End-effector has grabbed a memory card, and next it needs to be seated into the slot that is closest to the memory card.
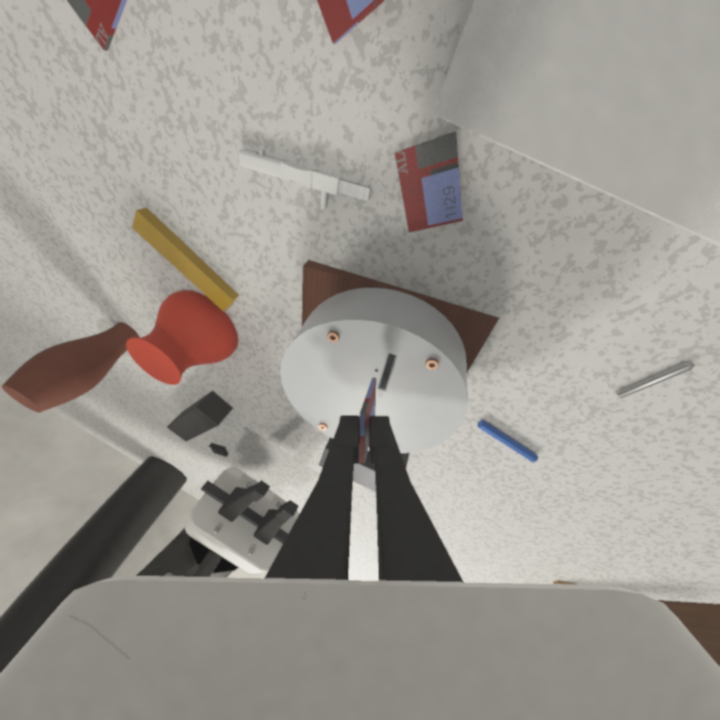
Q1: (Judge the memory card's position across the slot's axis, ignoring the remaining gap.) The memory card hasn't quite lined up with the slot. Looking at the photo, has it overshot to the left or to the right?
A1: It has overshot to the left.
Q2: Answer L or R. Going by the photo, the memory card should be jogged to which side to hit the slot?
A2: R
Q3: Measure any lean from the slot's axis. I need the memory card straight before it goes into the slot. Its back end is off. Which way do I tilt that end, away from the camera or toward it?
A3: Away from the camera.
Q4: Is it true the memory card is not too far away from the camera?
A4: No
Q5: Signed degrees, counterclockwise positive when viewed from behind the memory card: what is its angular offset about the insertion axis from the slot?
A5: +13.2
